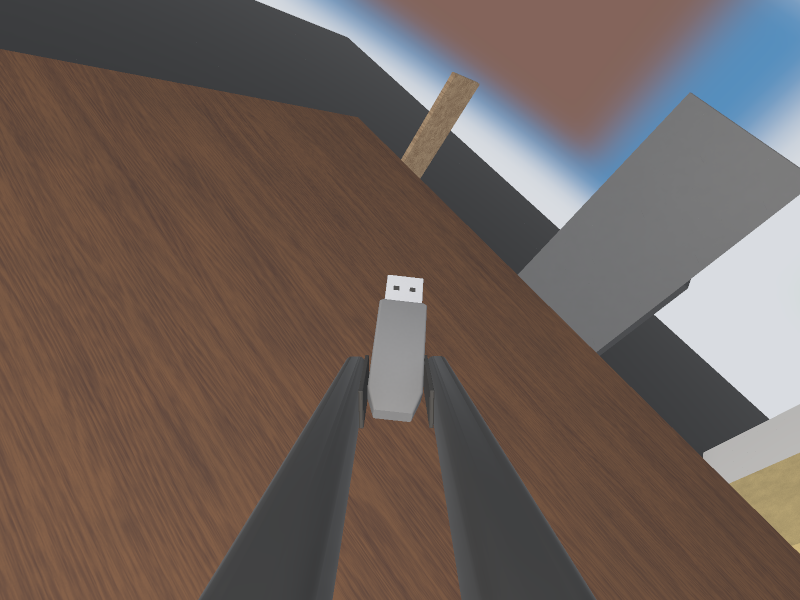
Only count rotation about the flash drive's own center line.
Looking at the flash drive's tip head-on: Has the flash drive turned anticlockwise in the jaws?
yes
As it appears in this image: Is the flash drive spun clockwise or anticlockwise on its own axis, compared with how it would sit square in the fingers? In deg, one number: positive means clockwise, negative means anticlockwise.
4
